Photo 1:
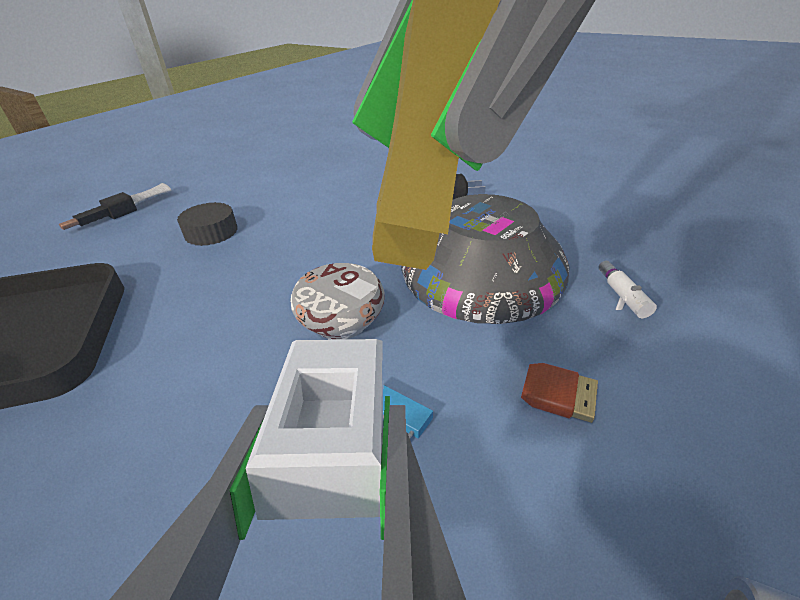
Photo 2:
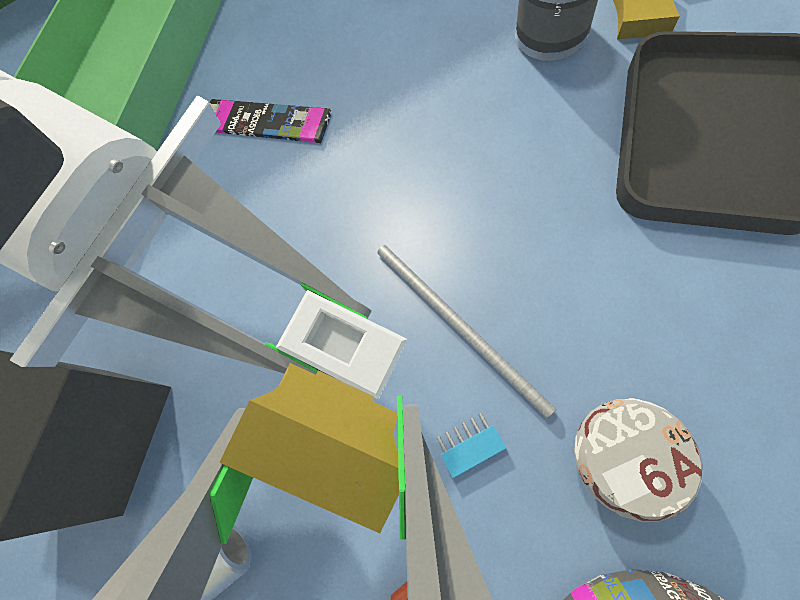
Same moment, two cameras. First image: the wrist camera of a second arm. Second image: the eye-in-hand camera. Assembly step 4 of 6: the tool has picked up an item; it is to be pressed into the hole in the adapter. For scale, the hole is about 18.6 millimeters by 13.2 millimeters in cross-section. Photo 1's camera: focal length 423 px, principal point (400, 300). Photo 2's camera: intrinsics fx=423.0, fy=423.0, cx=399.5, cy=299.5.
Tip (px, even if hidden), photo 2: (337, 400)
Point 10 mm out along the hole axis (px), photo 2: (330, 334)
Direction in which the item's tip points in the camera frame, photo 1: [-0.18, 0.94, 0.30]

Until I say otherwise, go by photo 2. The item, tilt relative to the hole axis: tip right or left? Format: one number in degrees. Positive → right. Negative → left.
-3

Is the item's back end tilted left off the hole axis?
No
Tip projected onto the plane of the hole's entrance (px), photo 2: (348, 397)

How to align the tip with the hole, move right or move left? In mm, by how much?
5.5 mm left

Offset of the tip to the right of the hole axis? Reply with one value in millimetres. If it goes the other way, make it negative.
5.5

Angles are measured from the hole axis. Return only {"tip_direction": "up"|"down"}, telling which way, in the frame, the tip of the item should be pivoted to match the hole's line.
{"tip_direction": "down"}

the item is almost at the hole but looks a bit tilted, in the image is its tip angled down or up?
its tip is angled up.
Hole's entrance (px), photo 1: (321, 395)
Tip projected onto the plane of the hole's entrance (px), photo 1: (398, 356)
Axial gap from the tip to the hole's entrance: 26.6 mm

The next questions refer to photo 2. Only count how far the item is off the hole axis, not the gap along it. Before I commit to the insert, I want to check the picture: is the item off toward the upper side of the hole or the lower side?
It's off toward the lower side in the picture.
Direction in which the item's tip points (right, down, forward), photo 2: [-0.06, -0.04, 1.00]
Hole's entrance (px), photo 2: (334, 337)
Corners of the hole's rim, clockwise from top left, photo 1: (299, 370), (354, 369), (348, 424), (282, 425)
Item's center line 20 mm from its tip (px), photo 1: (416, 165)

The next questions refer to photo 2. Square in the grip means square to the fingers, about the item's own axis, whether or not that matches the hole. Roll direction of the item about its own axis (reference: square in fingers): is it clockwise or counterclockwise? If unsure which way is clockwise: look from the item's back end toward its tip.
Clockwise
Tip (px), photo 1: (398, 257)
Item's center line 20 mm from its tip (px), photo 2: (330, 422)
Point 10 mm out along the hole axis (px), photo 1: (318, 357)

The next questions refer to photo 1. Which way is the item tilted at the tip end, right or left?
Left

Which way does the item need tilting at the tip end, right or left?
Right

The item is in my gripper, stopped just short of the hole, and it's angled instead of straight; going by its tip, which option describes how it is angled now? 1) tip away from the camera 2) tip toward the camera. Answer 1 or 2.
2

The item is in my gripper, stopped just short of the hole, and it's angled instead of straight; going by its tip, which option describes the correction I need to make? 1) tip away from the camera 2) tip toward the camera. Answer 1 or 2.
1
